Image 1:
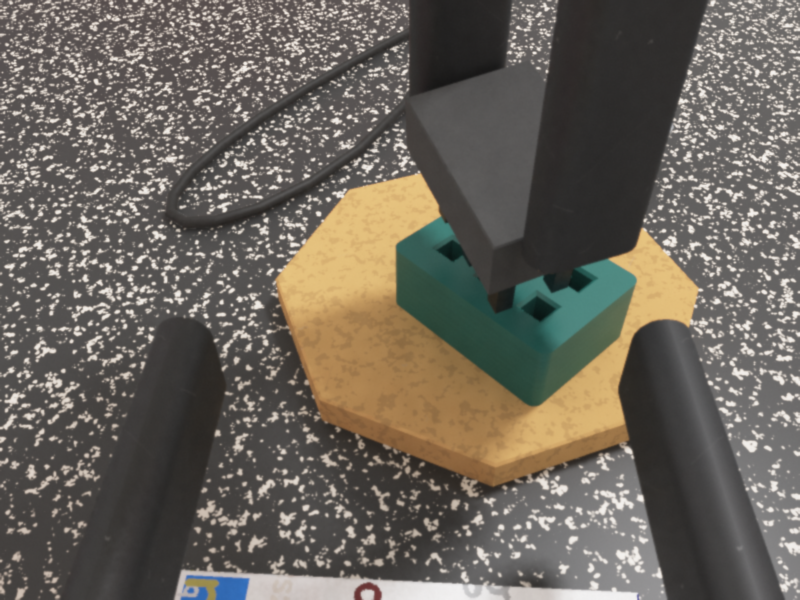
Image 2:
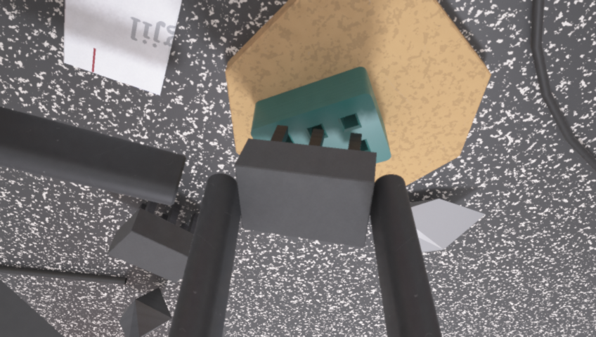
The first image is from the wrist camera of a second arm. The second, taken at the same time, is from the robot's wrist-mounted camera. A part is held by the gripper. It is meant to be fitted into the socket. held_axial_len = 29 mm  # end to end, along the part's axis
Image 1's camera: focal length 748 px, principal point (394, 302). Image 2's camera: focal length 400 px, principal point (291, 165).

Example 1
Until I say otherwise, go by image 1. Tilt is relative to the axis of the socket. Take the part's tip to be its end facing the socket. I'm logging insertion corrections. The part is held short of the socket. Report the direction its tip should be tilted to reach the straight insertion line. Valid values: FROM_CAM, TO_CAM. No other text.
TO_CAM
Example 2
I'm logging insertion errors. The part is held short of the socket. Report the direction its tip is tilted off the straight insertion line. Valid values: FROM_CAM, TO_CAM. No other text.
FROM_CAM
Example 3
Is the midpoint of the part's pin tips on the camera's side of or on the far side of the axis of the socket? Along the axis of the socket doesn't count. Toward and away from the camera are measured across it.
Camera's side
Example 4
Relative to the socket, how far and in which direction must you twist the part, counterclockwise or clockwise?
Twist it 21.5° counterclockwise.
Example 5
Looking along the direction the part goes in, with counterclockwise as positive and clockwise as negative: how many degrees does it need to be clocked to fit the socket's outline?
21.5°
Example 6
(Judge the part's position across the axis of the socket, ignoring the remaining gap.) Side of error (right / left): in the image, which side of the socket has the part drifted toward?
Left
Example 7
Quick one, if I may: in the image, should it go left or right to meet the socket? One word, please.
right
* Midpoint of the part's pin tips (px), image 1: (500, 247)
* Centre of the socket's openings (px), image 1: (513, 262)
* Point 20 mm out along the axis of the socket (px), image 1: (523, 186)
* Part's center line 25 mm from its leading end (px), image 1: (511, 162)
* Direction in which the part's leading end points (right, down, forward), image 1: [0.05, 0.54, 0.84]
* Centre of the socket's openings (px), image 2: (322, 145)
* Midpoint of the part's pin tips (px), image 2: (318, 148)
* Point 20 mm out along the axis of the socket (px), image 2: (323, 186)
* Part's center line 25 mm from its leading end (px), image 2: (304, 198)
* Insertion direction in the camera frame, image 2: [0.03, -0.69, 0.72]
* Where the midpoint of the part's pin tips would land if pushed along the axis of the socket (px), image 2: (317, 135)
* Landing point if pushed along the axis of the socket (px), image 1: (497, 272)
